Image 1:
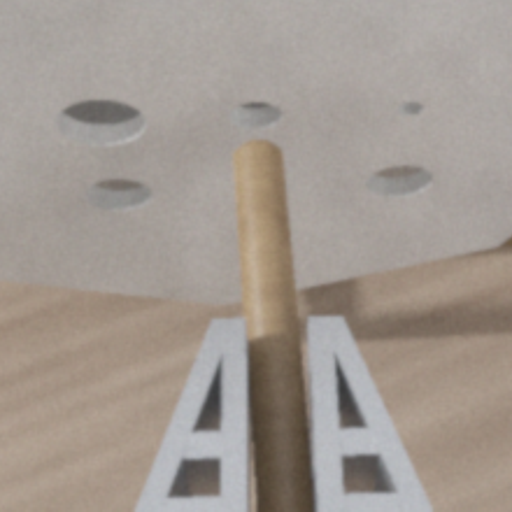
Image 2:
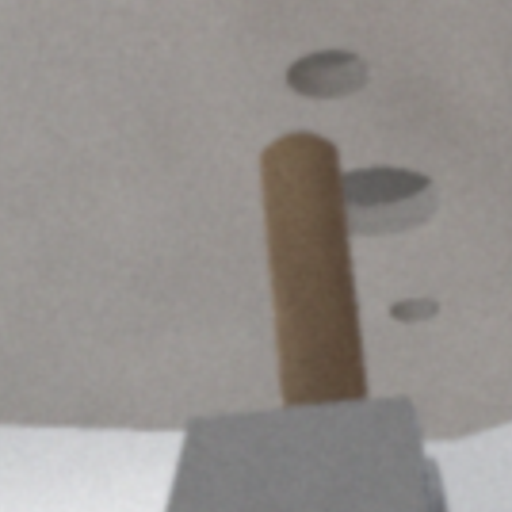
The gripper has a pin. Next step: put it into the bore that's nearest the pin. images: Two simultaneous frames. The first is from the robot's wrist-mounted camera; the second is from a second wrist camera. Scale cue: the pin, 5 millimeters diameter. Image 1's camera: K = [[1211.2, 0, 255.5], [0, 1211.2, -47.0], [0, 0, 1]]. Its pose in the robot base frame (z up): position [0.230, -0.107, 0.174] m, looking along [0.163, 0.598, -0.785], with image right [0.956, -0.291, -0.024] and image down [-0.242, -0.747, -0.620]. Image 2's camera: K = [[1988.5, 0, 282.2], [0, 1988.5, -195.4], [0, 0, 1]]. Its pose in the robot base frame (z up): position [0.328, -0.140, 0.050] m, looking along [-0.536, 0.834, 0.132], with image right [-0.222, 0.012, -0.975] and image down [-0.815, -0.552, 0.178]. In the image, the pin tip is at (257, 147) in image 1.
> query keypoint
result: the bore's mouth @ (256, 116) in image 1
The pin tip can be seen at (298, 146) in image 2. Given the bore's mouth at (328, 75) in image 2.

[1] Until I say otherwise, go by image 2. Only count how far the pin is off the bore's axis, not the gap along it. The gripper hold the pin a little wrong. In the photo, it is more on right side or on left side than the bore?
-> Left side

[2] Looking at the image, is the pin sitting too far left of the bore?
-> Yes

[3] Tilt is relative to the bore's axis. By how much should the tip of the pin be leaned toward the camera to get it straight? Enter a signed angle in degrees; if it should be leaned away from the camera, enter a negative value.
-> 2°
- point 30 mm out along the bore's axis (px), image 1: (269, 414)
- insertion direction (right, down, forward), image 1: [-0.04, -0.78, 0.62]
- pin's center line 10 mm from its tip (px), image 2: (313, 290)
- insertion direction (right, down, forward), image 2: [-0.04, -0.74, 0.67]
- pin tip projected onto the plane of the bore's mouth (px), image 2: (294, 81)
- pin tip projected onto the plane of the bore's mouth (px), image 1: (255, 104)

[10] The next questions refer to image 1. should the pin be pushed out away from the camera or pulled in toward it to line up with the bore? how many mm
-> pushed out away from the camera, 2.2 mm
